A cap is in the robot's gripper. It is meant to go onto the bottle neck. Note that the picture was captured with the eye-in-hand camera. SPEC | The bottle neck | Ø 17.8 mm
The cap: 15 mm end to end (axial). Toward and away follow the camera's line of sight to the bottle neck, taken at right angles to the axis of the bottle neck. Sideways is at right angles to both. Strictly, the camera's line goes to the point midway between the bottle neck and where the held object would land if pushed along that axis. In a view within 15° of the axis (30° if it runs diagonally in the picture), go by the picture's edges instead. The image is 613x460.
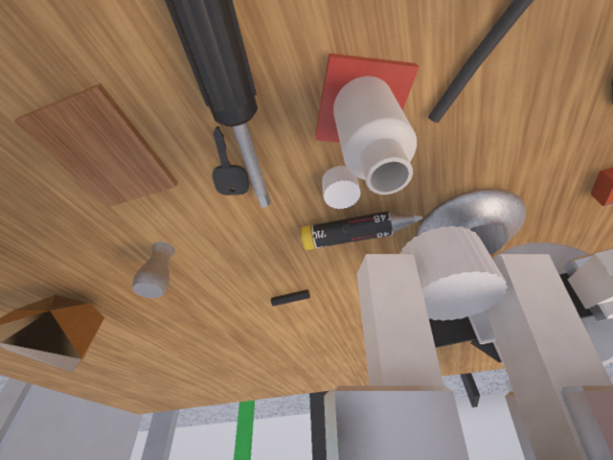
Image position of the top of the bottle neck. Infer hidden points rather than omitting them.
(389, 177)
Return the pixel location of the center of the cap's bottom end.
(438, 253)
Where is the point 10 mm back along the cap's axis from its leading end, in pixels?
(450, 281)
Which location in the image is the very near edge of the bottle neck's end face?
(382, 160)
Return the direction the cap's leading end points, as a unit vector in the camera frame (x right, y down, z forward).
[0.00, -0.70, 0.71]
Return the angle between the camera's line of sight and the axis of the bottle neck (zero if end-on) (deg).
41°
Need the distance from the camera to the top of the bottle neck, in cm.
12.2 cm
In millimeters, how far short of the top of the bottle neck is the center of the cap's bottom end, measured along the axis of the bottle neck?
37.9 mm
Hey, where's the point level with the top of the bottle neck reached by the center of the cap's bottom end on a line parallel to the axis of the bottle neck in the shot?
(404, 176)
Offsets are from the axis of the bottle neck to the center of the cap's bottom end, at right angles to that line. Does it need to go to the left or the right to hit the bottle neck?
left
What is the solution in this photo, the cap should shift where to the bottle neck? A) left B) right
A
